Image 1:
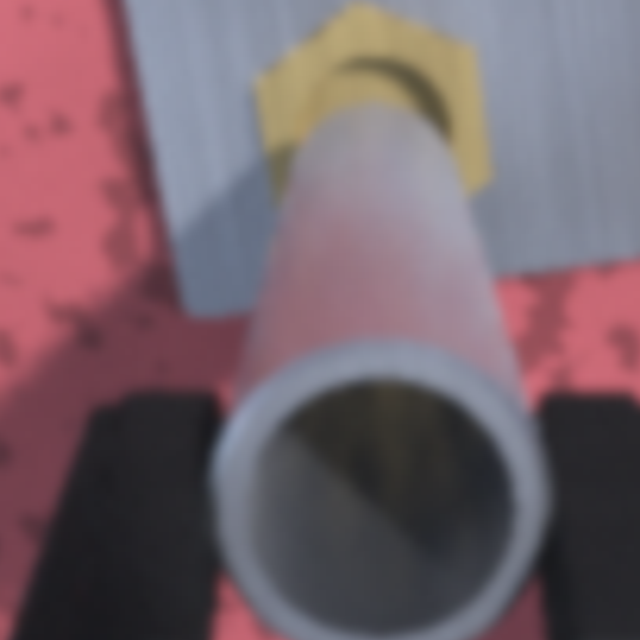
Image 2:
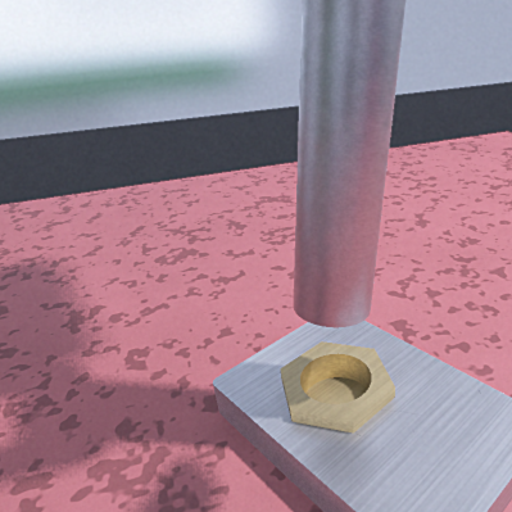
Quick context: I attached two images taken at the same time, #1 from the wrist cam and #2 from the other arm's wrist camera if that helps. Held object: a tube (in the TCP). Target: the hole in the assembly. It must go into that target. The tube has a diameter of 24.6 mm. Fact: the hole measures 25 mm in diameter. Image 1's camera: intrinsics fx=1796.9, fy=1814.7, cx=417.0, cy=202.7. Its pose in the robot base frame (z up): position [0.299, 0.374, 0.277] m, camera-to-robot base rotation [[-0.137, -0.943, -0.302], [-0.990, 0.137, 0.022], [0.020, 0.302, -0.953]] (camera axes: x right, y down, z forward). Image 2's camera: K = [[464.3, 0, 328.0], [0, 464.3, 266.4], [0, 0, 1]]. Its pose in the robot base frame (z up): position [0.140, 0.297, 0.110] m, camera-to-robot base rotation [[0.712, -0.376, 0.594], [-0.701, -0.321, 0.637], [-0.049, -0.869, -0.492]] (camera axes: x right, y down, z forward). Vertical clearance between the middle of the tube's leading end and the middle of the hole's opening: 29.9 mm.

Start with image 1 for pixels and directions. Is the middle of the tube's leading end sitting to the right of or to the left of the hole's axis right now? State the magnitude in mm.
0.0 mm

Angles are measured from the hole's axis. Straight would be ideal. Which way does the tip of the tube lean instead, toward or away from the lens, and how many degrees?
Away from the lens, 7°

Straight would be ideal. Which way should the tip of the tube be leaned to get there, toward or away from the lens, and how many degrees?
Toward the lens, 7°

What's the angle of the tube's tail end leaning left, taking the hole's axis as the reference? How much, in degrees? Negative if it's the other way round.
0
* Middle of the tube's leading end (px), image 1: (374, 187)
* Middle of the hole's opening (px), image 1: (374, 132)
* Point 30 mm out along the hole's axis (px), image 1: (374, 187)
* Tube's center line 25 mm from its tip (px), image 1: (374, 219)
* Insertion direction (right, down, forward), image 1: [-0.02, -0.30, 0.95]
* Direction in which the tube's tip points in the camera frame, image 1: [-0.03, -0.18, 0.98]
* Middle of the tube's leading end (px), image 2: (331, 306)
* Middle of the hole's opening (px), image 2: (335, 377)
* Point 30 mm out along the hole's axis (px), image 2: (331, 306)
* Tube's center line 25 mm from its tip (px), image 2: (337, 232)
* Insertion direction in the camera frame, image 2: [0.05, 0.87, 0.49]
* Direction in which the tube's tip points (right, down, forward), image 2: [-0.06, 0.90, 0.43]
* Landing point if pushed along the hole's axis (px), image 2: (335, 377)
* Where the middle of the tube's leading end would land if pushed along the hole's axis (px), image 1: (374, 132)
